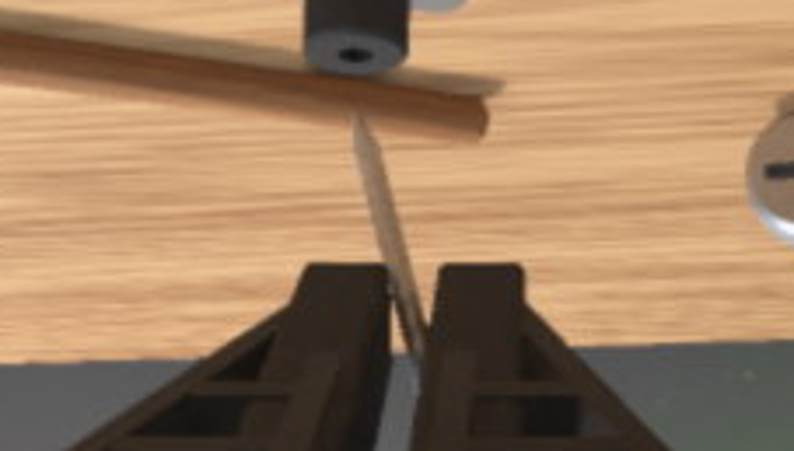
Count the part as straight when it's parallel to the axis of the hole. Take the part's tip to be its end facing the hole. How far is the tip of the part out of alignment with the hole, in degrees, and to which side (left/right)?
15.2 degrees, left
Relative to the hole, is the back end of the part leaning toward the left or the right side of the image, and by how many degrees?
Toward the right side, 15.2 degrees
